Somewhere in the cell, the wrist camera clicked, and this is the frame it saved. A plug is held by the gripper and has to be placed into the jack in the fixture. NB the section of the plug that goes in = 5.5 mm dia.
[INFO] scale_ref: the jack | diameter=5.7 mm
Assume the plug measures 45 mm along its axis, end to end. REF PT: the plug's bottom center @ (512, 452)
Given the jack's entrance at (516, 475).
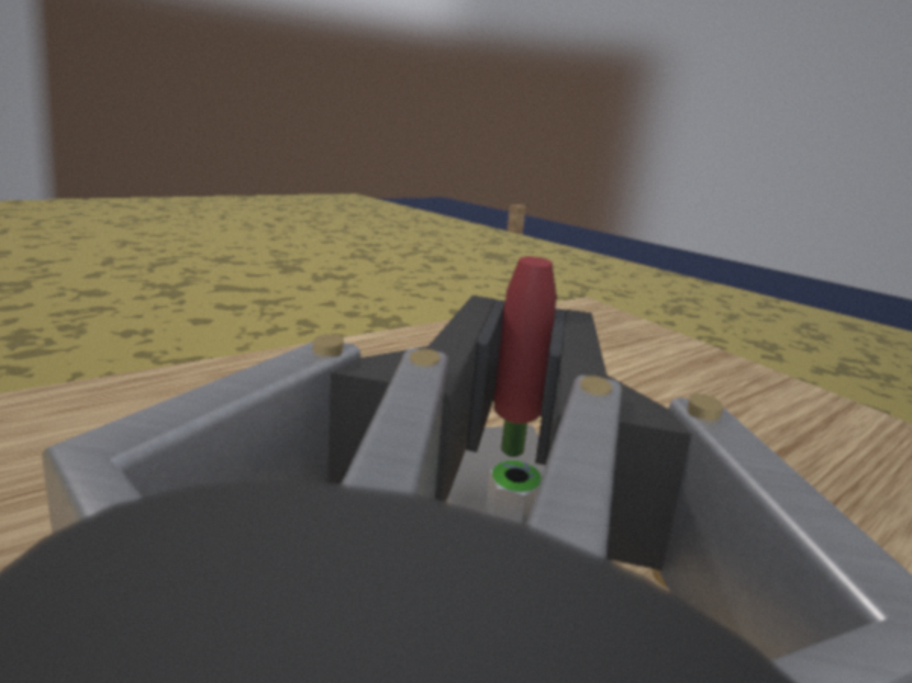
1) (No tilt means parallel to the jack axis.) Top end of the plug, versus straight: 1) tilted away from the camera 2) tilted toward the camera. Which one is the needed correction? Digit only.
1

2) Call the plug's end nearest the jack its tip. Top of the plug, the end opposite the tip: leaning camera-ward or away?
Camera-ward

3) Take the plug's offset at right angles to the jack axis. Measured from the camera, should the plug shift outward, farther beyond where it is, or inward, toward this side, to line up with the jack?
Inward

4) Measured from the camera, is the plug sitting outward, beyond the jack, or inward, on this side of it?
Outward

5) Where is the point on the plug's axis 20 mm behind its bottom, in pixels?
(521, 372)

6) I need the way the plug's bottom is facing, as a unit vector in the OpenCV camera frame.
[-0.10, 0.96, 0.26]

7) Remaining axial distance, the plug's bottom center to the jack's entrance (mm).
4.7 mm

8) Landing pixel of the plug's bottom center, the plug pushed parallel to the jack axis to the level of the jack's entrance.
(509, 470)

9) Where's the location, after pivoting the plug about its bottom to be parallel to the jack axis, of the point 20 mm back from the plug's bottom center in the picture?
(522, 370)
